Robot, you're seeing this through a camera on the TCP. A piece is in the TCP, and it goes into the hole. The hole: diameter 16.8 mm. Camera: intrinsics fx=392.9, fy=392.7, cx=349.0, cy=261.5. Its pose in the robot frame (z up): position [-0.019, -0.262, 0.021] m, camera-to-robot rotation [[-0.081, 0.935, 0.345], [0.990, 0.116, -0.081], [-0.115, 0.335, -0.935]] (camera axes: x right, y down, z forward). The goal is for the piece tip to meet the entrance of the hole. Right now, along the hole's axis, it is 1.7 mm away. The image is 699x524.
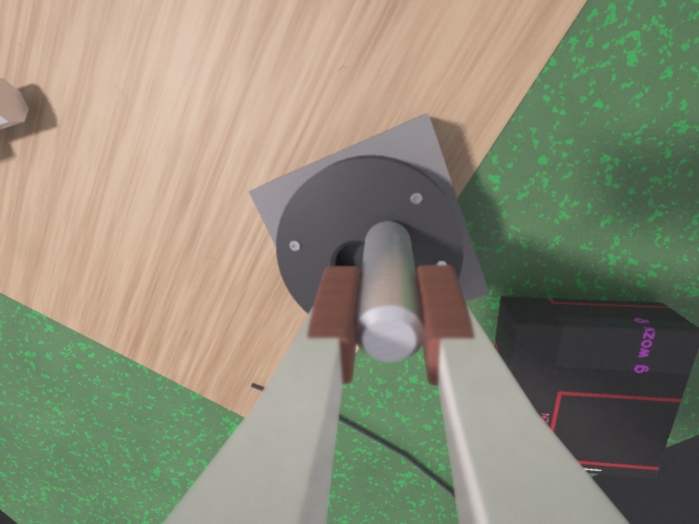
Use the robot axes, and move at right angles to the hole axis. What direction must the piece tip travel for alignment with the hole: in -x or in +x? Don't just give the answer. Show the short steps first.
Move right ≈ -9.5 mm, along [0.09, 1.00, 0.00]
Move away from the camera ≈ 12.6 mm, along [1.00, -0.09, 0.00]
x: -9.5 × 0.09 + 12.6 × 1.0 = 11.7 mm
So: +x
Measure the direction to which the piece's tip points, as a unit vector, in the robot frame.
[-0.10, -0.04, -0.99]
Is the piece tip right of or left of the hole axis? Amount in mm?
9.5 mm right
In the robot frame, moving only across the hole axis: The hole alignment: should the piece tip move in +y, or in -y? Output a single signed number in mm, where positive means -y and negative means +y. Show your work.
Move right ≈ -9.5 mm, along [0.09, 1.00, 0.00]
Move away from the camera ≈ 12.6 mm, along [1.00, -0.09, 0.00]
y: -9.5 × 1.0 + 12.6 × -0.09 = -10.6 mm
So: 10.6
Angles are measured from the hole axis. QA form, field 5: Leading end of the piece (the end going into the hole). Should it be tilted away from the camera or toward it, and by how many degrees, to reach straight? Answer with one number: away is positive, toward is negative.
6°
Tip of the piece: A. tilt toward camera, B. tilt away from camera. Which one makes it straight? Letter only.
B
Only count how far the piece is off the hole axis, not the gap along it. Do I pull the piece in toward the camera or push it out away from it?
Push it out away from the camera, 12.6 mm.
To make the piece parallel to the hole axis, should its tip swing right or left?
right
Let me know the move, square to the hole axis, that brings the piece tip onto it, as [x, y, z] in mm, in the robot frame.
[11.8, -10.6, 0.0]
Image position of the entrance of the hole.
(356, 265)
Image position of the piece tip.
(387, 240)
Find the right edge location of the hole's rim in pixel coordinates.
(378, 270)
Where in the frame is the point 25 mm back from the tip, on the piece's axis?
(388, 272)
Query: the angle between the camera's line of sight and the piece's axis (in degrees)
23
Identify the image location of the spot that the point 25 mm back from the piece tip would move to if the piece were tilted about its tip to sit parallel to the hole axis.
(385, 264)
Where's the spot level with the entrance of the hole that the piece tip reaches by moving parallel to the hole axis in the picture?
(387, 239)
